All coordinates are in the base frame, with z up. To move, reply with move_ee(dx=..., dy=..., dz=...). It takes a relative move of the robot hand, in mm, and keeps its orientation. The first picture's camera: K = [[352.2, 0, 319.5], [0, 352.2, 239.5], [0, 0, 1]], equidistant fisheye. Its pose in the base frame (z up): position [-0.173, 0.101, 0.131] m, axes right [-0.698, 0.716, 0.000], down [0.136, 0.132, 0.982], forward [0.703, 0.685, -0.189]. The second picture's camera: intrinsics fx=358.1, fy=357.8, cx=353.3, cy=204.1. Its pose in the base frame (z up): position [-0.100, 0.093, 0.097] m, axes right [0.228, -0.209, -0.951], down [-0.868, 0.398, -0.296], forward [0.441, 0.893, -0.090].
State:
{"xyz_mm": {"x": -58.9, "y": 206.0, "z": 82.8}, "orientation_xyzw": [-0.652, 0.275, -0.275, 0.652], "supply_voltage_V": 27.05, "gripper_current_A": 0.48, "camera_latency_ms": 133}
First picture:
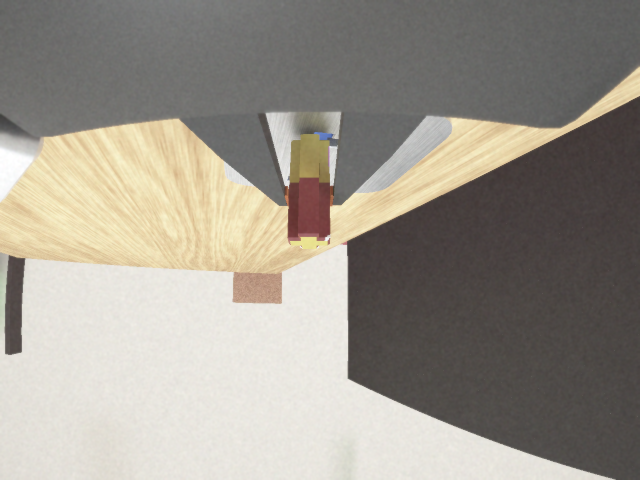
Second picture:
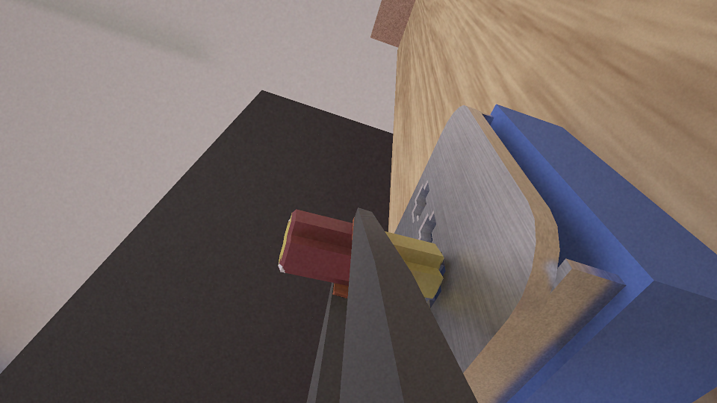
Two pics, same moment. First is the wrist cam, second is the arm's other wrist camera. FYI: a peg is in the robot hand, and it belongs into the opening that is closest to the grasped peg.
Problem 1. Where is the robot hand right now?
{"x": -58.9, "y": 206.0, "z": 82.8}
